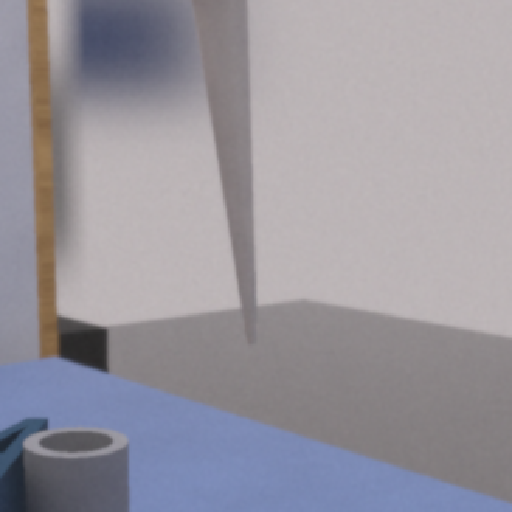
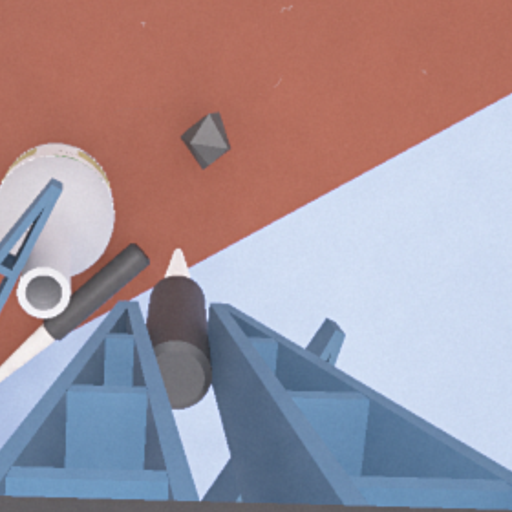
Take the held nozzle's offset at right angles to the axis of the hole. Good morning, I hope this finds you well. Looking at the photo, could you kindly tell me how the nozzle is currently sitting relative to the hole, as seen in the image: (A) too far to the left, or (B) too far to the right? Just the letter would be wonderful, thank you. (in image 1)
B
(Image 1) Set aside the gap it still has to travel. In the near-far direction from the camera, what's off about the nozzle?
It's too far from the camera.
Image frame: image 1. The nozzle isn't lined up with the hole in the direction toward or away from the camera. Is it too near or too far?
Too far
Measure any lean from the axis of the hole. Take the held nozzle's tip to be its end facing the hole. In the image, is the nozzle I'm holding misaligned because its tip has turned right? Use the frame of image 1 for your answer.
Yes
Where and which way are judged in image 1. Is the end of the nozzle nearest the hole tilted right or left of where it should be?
right
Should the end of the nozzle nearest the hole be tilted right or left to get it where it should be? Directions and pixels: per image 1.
left
